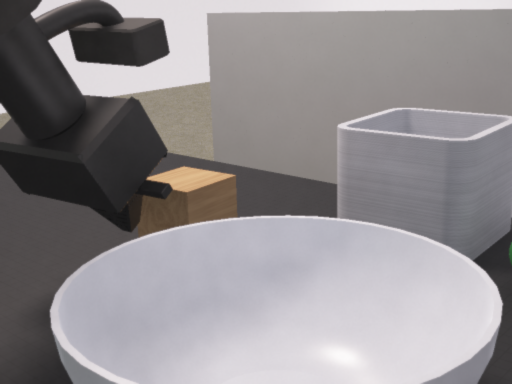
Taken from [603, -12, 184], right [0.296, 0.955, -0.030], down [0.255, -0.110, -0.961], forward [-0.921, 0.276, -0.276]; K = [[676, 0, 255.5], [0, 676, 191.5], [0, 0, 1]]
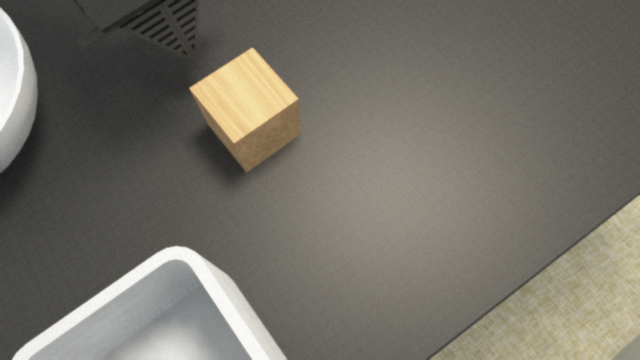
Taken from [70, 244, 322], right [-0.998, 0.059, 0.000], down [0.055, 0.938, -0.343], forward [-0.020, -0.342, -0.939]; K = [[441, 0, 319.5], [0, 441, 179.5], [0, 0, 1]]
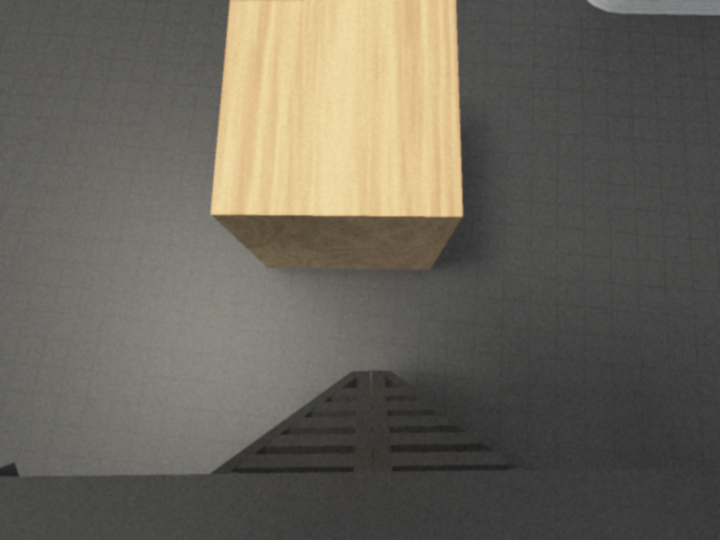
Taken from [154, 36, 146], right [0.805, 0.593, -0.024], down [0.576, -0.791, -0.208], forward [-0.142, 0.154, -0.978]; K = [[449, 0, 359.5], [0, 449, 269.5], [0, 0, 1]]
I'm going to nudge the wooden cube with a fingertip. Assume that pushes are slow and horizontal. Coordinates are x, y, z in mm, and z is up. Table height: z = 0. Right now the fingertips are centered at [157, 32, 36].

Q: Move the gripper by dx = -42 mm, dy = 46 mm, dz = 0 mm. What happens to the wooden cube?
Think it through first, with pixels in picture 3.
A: The push goes from [371, 389] to [346, 148].
In picture 3, it goes mostly up.
The center of mass is at [345, 156]. Projected to the push's height, it's at [343, 140].
The push's line passes through the center of mass.
Pushing up, through the center of mass, slides it with almost no turn.
Answer: It slides along with almost no turn.

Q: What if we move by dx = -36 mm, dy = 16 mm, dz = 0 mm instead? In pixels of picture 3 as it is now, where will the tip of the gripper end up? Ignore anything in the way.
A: [294, 251]

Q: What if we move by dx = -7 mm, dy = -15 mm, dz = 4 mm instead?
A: [306, 425]
